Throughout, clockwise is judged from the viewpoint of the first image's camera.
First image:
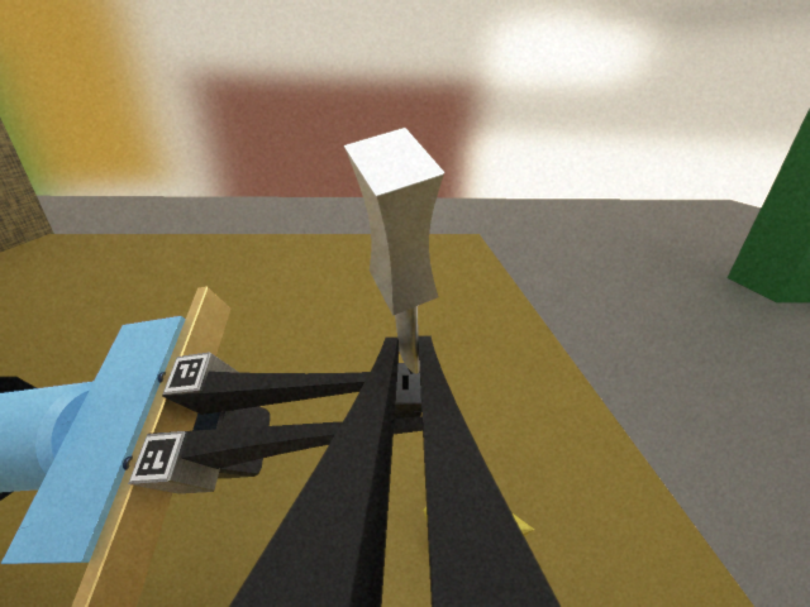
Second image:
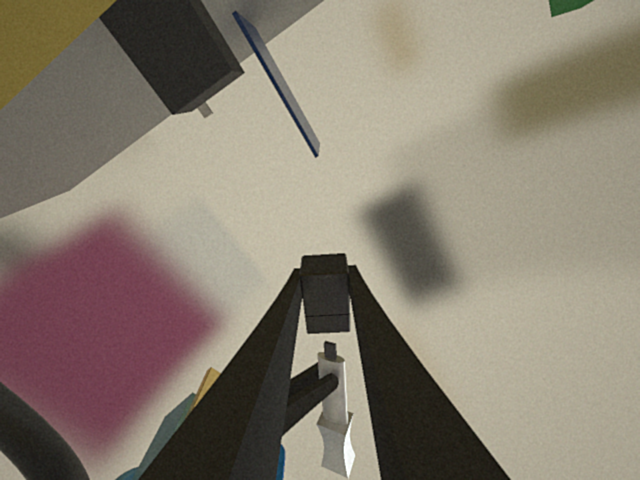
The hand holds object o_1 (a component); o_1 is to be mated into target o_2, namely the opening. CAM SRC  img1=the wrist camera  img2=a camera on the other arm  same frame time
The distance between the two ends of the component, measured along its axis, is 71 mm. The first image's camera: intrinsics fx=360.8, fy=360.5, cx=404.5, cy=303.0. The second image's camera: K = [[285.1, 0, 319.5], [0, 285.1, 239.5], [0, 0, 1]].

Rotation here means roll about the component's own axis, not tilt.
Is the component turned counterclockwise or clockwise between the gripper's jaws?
Counterclockwise

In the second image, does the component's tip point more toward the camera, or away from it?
Toward
